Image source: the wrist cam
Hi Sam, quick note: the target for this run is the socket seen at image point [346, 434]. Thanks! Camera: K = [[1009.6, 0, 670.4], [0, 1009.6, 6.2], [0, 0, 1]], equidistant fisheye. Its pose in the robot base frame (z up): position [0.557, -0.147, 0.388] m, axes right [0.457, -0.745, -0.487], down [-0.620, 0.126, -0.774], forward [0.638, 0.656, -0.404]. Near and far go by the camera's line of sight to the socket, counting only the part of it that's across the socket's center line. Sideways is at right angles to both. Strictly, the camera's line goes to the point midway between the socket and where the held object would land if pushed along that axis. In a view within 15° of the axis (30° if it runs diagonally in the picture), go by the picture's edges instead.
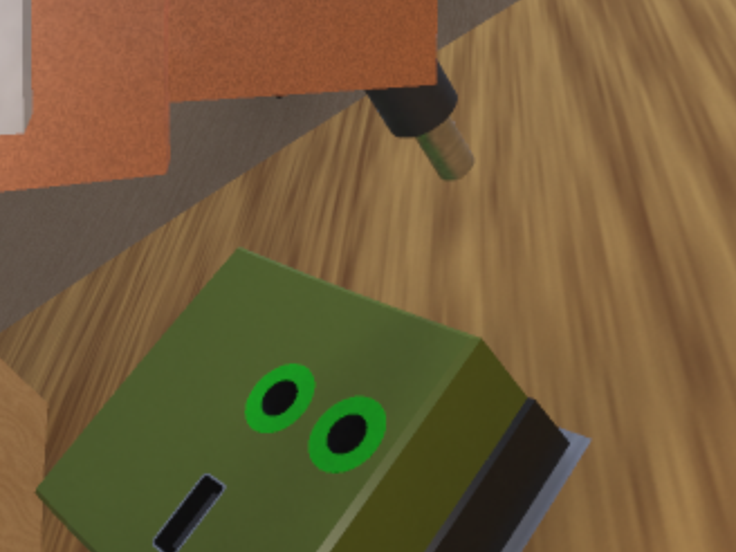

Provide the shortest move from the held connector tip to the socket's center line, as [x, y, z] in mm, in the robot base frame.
[-37.0, -1.5, -0.3]
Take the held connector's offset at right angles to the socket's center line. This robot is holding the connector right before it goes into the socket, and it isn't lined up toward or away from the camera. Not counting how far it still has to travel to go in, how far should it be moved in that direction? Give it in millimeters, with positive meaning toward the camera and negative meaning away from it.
+15.5 mm
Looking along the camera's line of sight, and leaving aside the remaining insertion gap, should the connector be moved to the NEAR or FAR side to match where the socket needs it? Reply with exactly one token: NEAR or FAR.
NEAR
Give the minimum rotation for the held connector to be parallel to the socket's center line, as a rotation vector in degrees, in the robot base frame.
[-1, 0, 0]
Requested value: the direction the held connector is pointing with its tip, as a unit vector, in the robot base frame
[0.00, 0.22, -0.98]
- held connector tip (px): (459, 170)
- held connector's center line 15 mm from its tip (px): (409, 88)
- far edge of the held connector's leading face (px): (452, 164)
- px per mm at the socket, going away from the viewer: 5.4
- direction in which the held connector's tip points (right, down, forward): [0.31, 0.78, 0.54]
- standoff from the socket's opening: 11.0 mm
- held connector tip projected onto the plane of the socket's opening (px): (493, 224)
